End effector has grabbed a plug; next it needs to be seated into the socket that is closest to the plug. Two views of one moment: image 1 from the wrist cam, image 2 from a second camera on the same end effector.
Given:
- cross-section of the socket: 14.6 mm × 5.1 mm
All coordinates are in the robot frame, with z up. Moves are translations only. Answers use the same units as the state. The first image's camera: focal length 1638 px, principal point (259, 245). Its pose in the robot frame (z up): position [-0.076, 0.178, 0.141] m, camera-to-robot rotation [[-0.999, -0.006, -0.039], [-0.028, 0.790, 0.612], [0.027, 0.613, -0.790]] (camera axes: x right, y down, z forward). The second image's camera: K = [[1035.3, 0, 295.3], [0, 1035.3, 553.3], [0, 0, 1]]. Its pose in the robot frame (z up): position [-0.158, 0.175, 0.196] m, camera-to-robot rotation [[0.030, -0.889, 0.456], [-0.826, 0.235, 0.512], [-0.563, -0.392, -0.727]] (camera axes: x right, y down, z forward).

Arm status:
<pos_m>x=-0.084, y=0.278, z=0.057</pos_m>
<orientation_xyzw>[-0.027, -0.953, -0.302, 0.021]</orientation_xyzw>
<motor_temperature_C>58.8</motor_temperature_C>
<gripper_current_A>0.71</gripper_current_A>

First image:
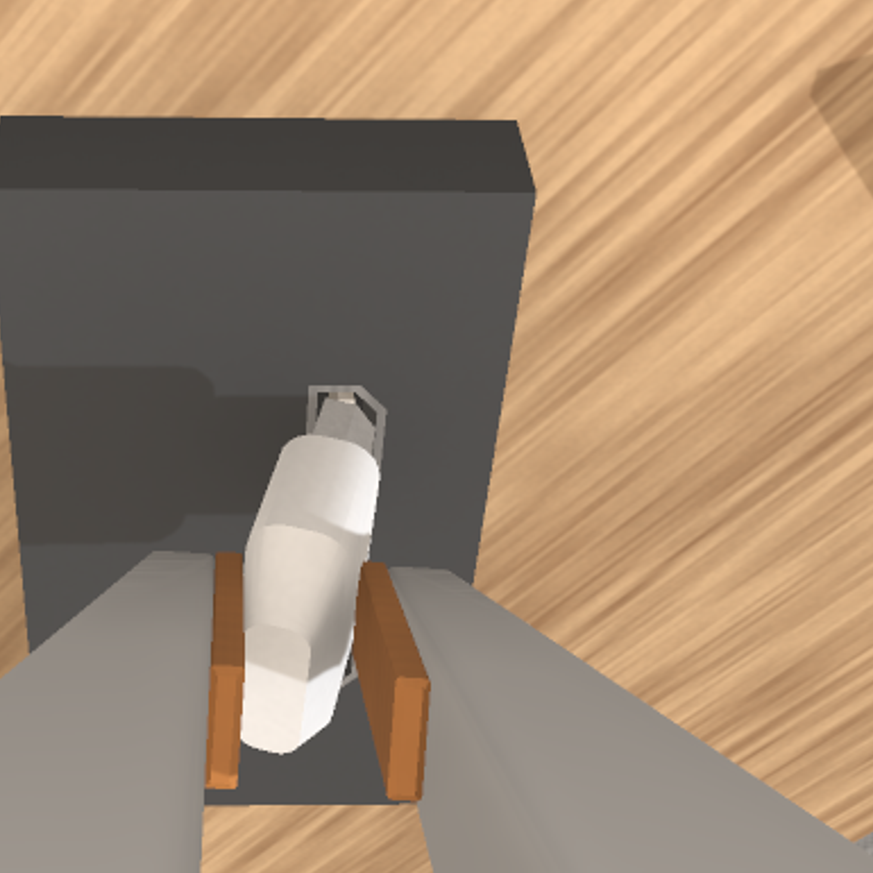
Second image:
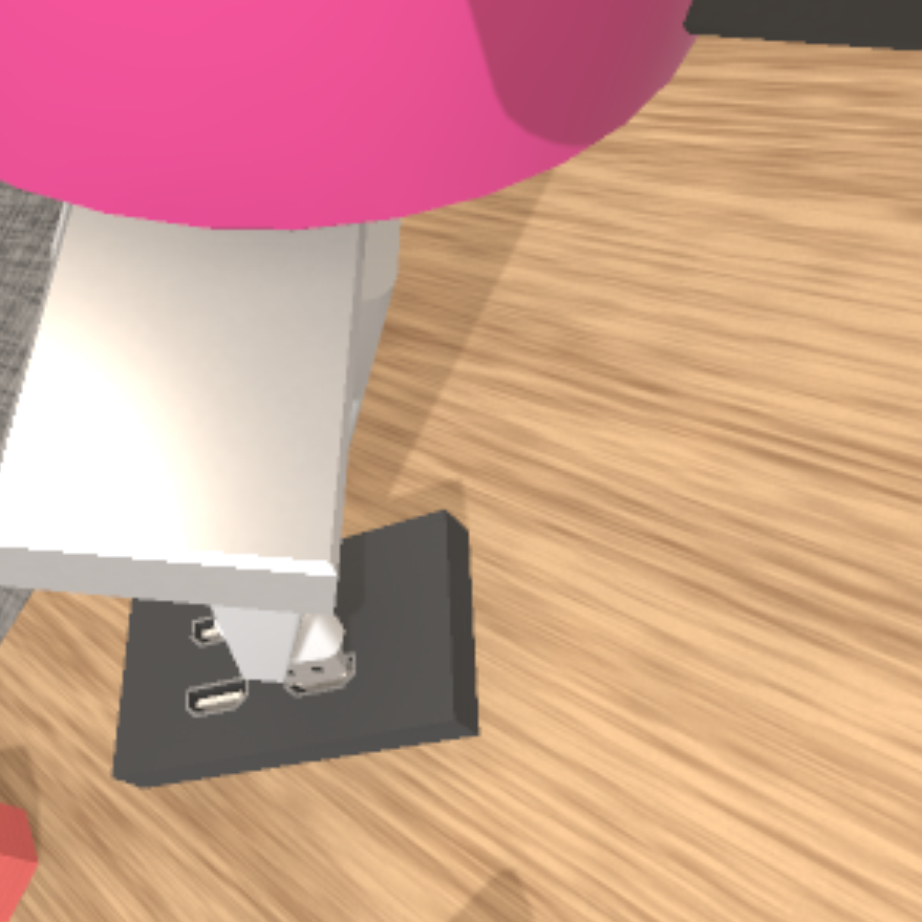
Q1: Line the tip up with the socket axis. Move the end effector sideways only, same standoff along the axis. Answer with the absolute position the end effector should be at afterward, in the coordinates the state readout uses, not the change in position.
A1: x=-0.084, y=0.278, z=0.057
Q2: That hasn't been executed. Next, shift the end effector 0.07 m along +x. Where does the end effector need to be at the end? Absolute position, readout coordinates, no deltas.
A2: x=-0.014, y=0.278, z=0.057
